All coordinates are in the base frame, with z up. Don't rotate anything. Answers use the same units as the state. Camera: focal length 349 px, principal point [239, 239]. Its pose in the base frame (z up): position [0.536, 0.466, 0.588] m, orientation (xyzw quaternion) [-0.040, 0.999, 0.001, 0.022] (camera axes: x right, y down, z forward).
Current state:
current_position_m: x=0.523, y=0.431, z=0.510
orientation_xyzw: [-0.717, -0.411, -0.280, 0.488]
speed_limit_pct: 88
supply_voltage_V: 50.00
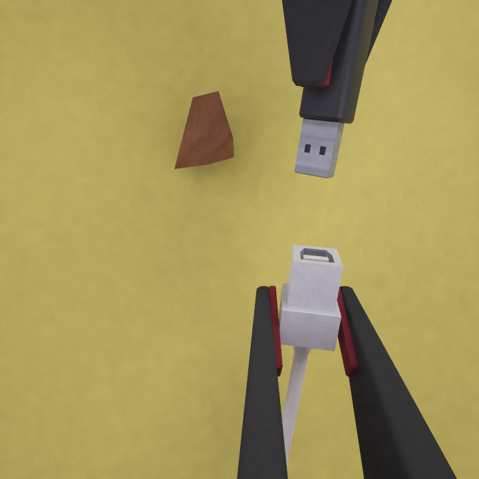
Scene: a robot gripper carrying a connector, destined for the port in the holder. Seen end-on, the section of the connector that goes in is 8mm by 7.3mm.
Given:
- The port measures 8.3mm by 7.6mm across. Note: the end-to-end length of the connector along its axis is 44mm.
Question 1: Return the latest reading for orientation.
[-0.717, -0.411, -0.280, 0.488]
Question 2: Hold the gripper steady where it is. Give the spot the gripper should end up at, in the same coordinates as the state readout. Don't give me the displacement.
x=0.523, y=0.431, z=0.510
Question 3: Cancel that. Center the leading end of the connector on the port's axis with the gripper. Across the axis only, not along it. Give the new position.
x=0.520, y=0.431, z=0.509
